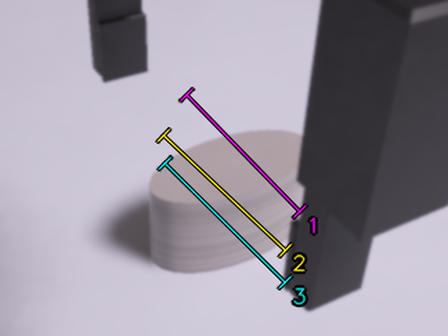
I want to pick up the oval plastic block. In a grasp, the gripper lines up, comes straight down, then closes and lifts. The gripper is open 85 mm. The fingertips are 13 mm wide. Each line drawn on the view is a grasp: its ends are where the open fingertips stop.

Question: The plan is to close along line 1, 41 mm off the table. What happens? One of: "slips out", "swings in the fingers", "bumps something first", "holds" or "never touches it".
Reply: never touches it
